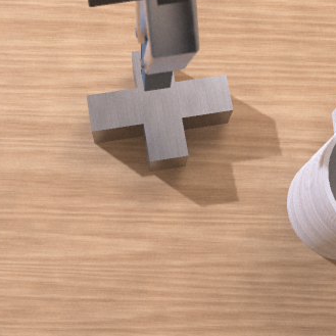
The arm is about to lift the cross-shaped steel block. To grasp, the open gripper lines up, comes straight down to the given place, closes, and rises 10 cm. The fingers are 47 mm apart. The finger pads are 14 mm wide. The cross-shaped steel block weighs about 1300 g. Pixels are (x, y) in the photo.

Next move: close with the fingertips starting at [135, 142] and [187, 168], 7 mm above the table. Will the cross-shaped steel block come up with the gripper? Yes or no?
No
